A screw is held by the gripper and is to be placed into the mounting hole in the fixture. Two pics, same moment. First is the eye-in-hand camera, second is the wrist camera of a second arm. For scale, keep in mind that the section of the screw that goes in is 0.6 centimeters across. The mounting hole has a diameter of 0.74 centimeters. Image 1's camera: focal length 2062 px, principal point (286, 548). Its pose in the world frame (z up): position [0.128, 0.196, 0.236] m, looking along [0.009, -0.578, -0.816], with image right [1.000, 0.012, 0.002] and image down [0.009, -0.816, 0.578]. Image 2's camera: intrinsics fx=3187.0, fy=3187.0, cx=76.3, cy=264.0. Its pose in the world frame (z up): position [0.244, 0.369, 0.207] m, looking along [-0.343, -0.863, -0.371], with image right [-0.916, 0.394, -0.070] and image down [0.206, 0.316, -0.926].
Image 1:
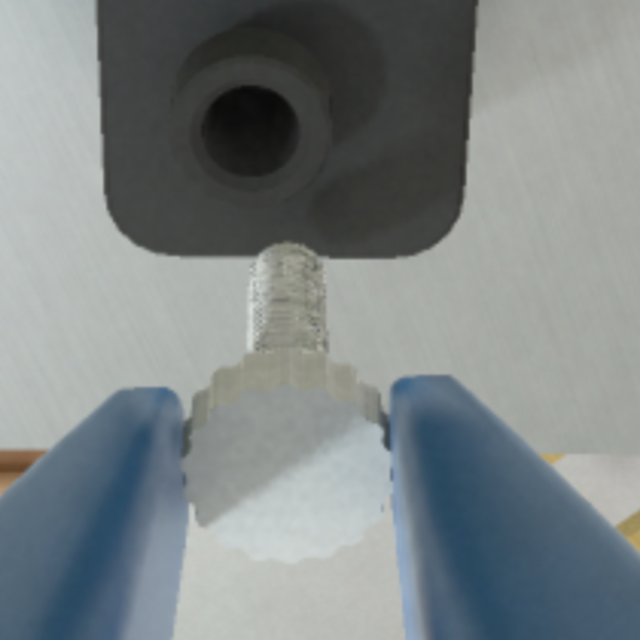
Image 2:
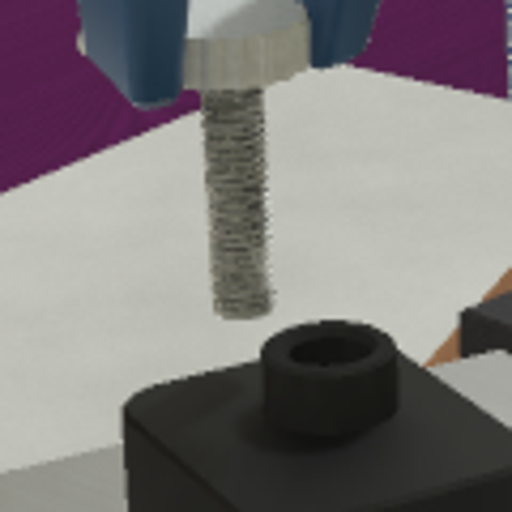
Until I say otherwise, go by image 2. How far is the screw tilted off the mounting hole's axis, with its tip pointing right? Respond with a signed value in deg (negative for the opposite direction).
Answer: 0

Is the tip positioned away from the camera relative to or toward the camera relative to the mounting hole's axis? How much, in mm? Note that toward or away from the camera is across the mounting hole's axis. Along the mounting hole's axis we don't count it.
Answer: 9.1 mm away

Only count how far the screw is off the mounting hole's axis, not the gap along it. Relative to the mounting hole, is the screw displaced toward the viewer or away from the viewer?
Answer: Away from the viewer
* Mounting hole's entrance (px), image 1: (250, 136)
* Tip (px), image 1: (287, 275)
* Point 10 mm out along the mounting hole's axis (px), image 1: (248, 194)
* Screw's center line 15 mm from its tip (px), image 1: (287, 372)
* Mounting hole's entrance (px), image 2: (328, 345)
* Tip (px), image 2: (243, 308)
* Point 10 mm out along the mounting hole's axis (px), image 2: (323, 242)
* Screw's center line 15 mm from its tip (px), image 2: (235, 157)
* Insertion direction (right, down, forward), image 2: [0.07, 0.93, 0.37]
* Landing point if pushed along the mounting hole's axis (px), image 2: (243, 310)
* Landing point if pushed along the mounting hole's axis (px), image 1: (287, 274)

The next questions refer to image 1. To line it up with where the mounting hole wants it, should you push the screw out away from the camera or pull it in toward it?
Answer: Pull in

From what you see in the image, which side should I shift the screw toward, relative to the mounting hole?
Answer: The left

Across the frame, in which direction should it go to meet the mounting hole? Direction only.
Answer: left
